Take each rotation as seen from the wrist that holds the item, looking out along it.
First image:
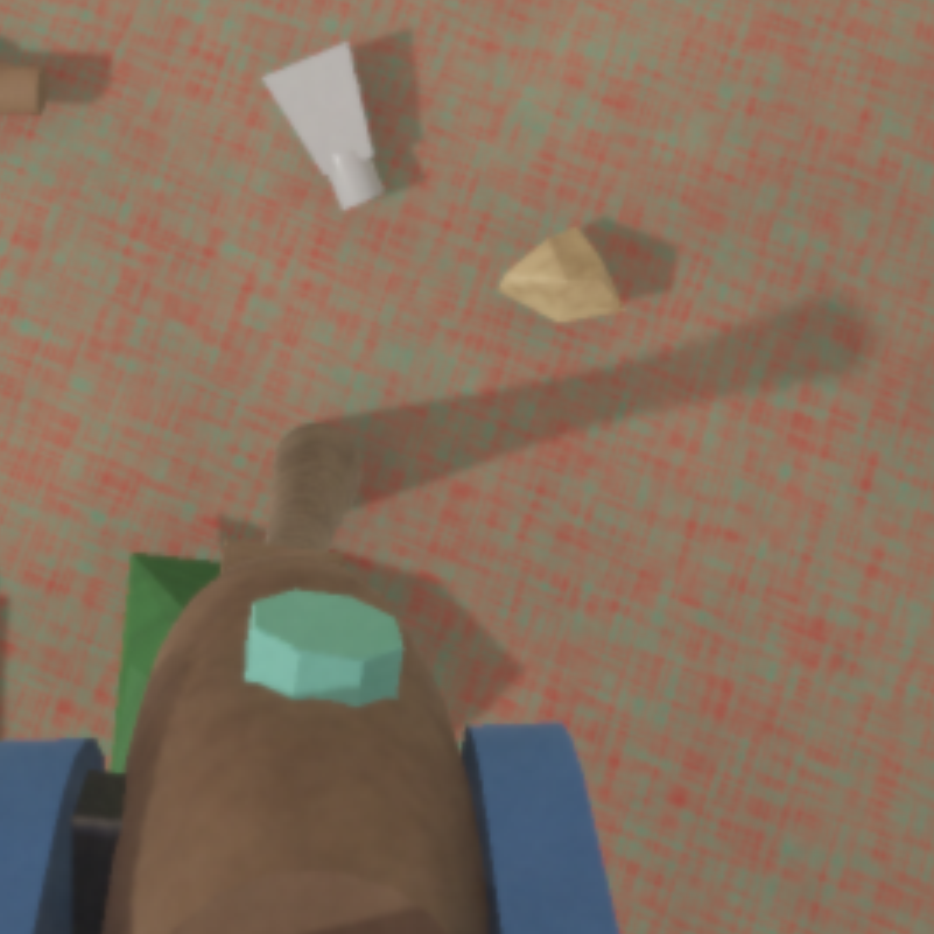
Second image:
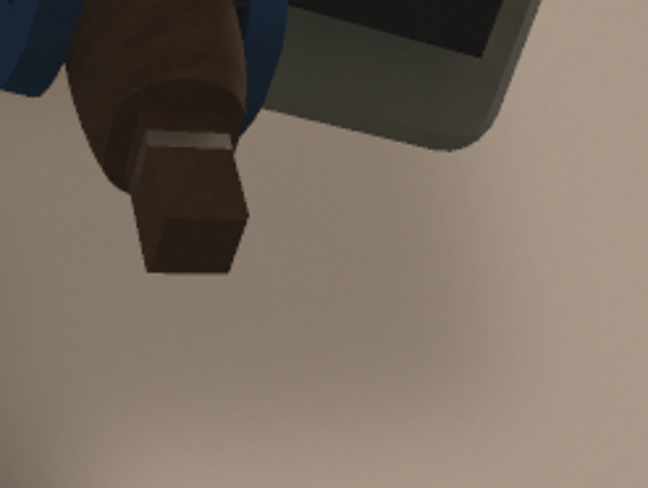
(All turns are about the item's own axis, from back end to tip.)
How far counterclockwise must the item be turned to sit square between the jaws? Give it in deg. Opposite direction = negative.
+10
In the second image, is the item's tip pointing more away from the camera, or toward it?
toward
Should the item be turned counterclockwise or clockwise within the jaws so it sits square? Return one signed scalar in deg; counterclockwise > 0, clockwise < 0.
+10
